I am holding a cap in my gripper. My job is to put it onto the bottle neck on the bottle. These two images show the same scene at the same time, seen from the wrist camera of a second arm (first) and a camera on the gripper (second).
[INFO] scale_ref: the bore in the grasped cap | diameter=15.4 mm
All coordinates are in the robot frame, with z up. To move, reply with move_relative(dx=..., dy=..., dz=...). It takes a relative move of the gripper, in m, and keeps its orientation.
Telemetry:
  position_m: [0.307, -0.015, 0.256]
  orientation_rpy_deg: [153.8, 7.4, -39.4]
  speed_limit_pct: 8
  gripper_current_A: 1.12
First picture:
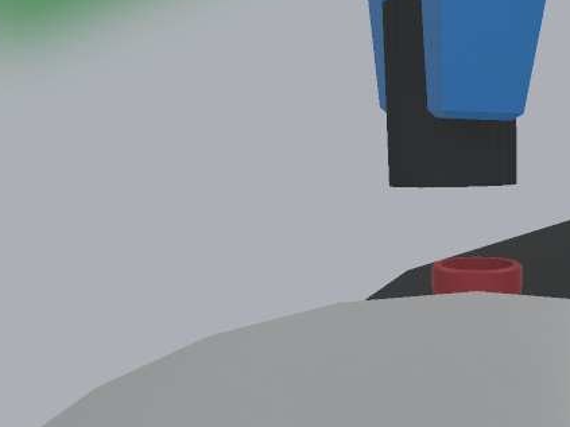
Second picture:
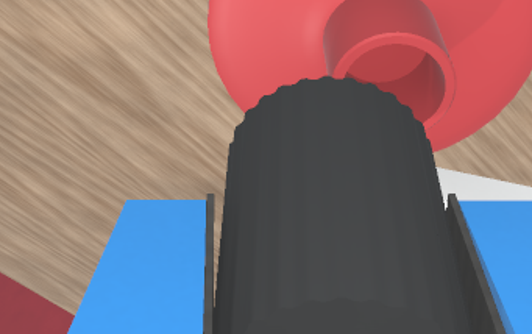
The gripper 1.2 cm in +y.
move_relative(dx=0.000, dy=0.012, dz=0.000)
